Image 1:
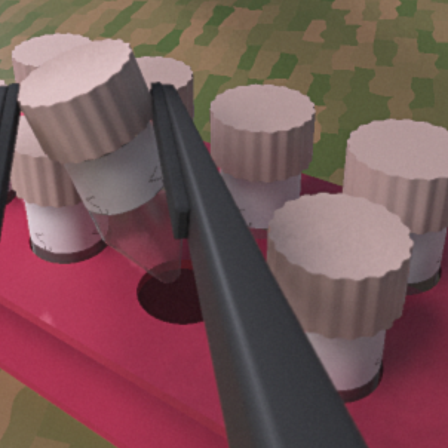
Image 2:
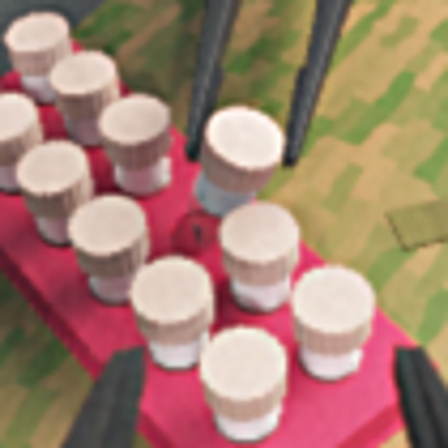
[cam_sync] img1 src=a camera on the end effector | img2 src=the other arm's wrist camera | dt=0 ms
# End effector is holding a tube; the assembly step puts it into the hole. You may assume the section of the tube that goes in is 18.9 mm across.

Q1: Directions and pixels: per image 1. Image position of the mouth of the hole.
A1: [182, 290]
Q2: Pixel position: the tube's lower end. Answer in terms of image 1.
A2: [169, 275]
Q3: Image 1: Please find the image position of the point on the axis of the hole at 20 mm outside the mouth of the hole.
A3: [180, 215]
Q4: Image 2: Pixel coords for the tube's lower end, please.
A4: [203, 240]
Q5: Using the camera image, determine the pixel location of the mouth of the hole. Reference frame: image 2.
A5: [199, 232]
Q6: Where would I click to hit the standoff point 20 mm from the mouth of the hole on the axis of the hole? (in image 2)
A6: [195, 192]
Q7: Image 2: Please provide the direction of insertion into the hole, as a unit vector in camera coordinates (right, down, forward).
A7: [-0.04, 0.52, 0.85]
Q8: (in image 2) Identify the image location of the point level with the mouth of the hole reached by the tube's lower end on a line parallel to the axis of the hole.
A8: [203, 242]
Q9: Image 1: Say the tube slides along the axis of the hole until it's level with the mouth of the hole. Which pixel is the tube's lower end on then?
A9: [170, 278]
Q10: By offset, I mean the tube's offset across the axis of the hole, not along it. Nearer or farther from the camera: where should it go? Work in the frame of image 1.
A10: nearer
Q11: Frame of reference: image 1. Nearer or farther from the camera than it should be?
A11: farther
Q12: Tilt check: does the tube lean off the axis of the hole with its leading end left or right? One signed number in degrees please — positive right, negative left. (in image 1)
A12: 18
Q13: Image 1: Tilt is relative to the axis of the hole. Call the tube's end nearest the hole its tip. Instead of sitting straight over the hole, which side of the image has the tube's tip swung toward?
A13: Right
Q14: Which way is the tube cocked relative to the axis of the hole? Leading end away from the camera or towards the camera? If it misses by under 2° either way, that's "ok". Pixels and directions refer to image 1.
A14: ok
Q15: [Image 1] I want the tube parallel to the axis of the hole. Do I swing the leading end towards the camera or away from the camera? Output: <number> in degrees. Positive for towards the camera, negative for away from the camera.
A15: 1
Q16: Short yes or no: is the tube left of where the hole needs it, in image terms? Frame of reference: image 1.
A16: Yes
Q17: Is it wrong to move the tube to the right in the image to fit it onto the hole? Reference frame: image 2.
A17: Yes
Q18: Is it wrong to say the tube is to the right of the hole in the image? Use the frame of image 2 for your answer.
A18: No
